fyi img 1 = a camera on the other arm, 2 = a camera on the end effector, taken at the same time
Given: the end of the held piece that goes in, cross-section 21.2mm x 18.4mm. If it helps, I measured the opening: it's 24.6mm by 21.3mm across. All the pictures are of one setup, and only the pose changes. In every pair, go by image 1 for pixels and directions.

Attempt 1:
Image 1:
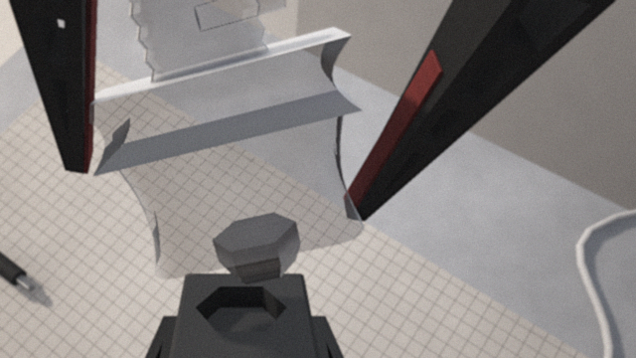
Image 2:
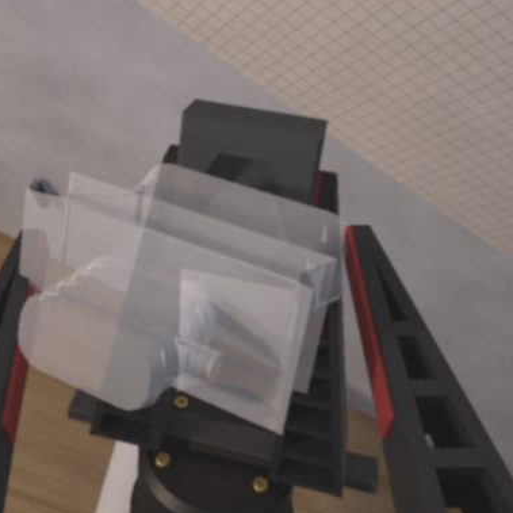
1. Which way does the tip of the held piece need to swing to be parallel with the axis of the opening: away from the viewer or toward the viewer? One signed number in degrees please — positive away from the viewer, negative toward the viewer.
+2
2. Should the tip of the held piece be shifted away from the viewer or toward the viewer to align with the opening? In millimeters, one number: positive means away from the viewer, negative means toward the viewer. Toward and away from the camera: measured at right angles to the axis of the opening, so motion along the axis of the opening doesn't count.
+1
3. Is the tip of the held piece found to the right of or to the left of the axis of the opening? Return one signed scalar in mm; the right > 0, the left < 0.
+6
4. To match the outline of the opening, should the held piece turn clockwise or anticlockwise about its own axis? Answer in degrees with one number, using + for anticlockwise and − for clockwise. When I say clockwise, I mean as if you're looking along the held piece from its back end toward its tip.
+2
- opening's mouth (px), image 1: [241, 307]

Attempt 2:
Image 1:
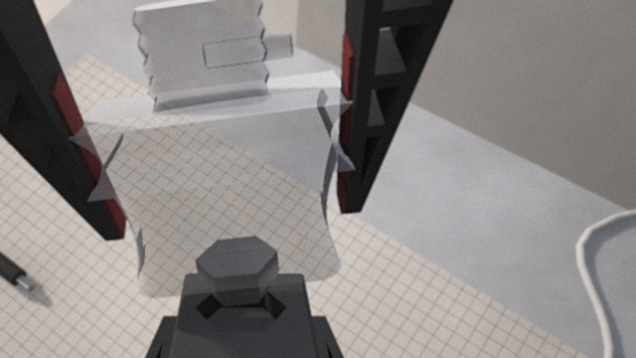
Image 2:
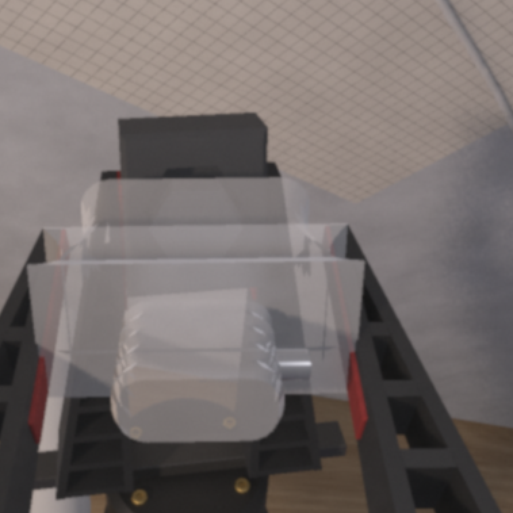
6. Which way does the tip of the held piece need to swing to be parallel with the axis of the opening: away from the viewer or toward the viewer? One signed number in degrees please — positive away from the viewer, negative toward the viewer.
-3
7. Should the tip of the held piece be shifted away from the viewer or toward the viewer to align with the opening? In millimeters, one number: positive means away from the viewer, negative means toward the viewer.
-2
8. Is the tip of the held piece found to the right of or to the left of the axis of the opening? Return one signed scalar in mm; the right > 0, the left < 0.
0
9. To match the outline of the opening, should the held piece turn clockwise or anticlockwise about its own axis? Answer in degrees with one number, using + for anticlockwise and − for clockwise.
0
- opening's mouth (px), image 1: [241, 307]

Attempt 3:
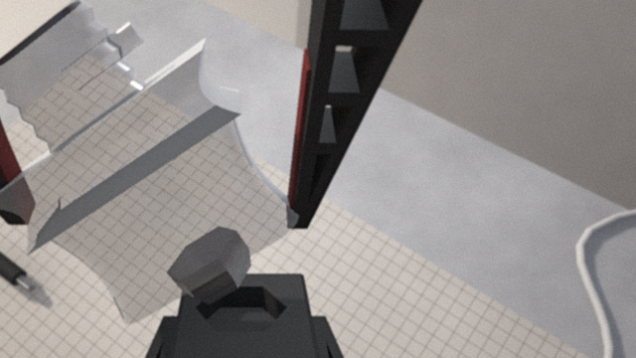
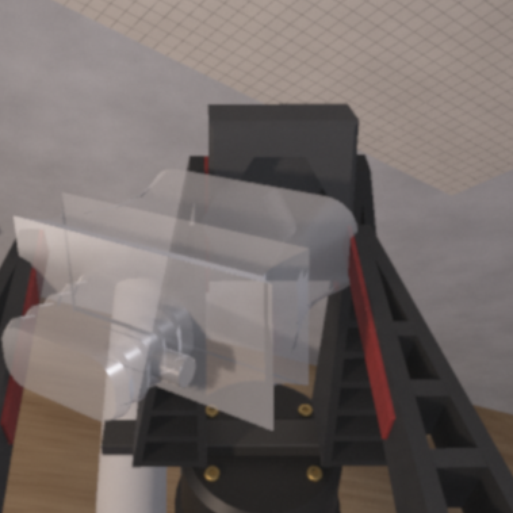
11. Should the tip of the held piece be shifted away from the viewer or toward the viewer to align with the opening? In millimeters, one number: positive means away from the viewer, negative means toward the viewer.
+1
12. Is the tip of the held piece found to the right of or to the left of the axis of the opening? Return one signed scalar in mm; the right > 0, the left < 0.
-5
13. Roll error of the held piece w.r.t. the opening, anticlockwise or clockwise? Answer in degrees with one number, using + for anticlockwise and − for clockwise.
+2
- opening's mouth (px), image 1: [241, 307]

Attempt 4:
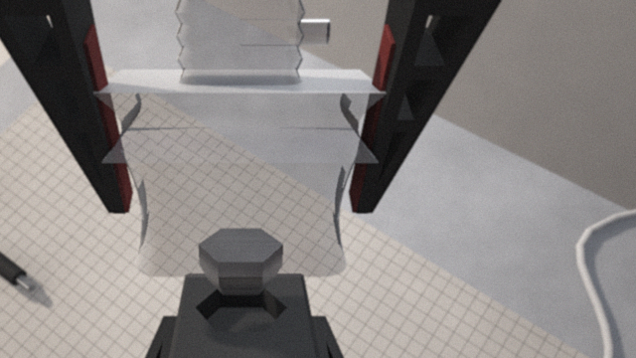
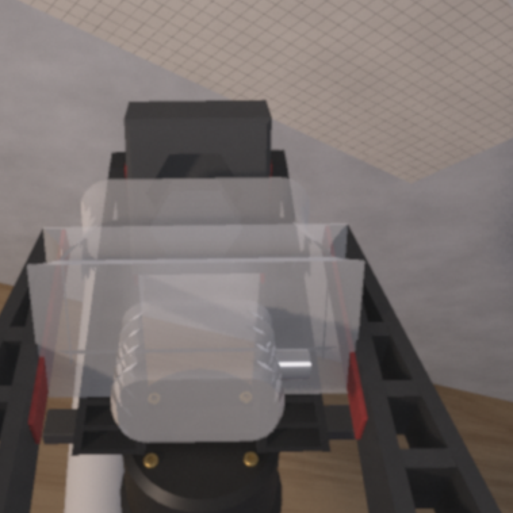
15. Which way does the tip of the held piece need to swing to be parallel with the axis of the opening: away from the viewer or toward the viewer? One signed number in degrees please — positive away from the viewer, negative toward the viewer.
0
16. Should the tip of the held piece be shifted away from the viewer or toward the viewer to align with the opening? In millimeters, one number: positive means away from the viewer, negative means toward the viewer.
0
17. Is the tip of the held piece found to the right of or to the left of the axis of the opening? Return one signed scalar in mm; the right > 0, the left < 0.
0
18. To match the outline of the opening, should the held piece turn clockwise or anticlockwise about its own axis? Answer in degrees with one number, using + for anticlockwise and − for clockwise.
0
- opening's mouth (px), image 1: [241, 307]

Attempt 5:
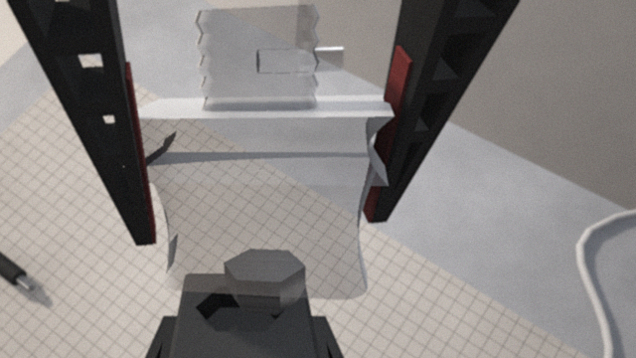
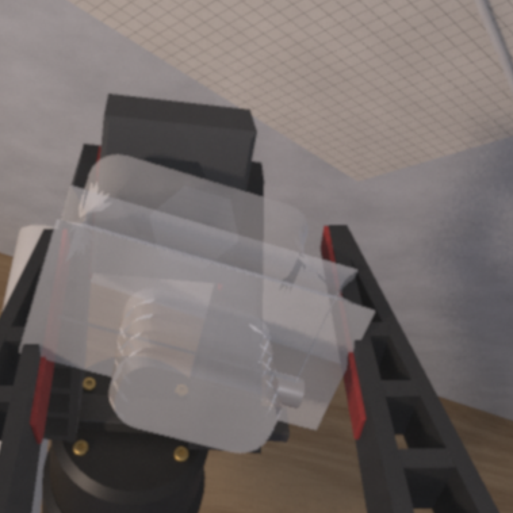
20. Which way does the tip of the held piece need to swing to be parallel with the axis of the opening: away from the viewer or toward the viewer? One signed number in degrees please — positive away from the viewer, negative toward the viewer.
+3
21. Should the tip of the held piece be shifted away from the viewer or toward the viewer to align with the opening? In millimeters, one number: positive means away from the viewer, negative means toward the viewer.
0
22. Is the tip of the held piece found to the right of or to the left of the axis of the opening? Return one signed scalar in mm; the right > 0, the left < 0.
+6
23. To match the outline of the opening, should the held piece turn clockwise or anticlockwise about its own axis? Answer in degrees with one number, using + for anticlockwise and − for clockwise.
+11
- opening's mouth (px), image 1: [241, 307]
